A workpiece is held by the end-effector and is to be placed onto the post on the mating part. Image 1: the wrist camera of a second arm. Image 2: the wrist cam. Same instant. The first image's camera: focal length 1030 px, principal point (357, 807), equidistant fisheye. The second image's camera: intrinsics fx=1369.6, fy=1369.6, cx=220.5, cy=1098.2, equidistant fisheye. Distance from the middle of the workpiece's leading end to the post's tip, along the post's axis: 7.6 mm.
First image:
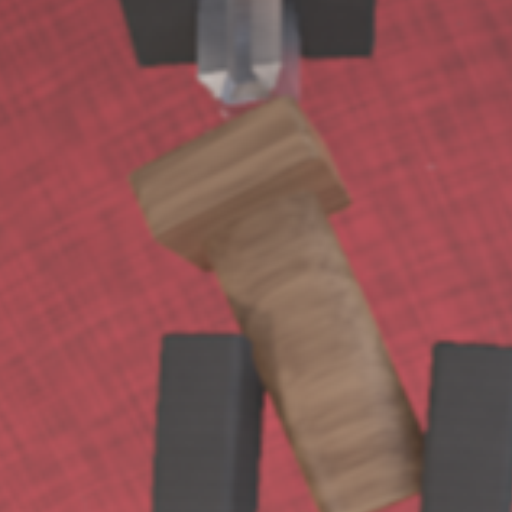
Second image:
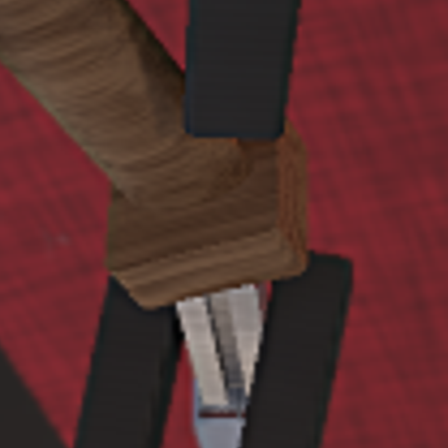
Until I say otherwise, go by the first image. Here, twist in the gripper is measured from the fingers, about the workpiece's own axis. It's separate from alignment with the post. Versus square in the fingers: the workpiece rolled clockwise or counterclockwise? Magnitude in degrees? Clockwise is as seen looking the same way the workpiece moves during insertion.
0 degrees

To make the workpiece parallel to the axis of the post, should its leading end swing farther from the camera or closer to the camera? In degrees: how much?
farther, 1 degree

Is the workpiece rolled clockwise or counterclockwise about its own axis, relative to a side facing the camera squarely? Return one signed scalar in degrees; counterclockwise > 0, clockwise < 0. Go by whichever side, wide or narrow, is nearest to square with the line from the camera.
8

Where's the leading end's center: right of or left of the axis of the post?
left

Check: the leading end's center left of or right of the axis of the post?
left

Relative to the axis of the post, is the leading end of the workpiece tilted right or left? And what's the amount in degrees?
left, 21 degrees

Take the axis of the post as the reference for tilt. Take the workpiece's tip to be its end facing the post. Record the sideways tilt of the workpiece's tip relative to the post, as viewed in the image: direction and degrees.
Left, 21°

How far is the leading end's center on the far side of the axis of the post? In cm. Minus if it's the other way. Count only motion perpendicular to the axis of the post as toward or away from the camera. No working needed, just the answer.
-0.05
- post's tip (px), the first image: (250, 103)
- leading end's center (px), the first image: (231, 158)
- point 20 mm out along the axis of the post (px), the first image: (251, 260)
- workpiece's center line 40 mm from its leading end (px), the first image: (374, 481)
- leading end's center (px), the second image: (224, 224)
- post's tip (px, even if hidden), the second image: (213, 249)
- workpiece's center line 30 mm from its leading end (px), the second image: (84, 55)
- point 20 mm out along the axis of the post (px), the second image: (194, 156)
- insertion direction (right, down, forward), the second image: [0.09, -0.11, 0.99]
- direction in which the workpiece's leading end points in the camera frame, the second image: [0.42, 0.02, 0.91]
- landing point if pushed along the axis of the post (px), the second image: (230, 256)
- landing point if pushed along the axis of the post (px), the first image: (231, 101)

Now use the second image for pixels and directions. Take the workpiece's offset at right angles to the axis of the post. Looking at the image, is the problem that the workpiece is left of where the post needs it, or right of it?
It's right of it.

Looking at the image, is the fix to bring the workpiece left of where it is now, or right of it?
The fix is to bring it left.
